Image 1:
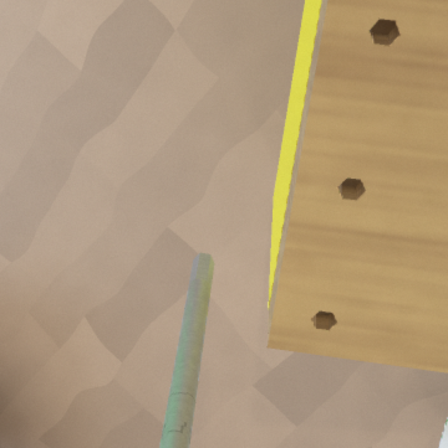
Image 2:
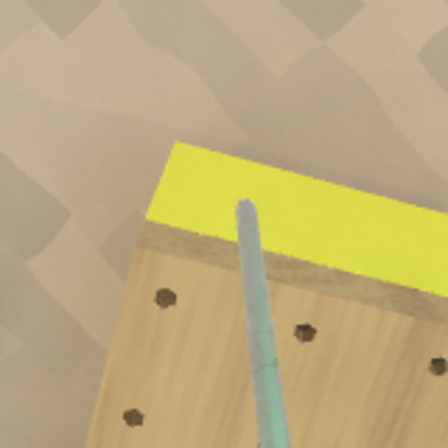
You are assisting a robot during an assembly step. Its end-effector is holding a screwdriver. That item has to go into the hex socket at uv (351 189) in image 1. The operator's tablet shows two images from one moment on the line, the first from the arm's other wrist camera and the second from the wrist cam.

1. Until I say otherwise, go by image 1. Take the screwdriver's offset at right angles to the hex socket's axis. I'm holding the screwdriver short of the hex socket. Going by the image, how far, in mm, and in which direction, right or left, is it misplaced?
23.6 mm, left

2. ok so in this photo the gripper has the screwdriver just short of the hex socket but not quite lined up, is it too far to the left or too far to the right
too far to the left

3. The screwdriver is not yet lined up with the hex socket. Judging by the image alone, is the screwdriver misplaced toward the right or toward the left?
Toward the left

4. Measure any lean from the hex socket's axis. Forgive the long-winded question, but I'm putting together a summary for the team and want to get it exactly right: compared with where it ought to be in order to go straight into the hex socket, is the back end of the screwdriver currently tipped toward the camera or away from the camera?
Toward

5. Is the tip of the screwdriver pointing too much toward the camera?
No

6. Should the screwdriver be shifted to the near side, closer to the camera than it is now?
Yes
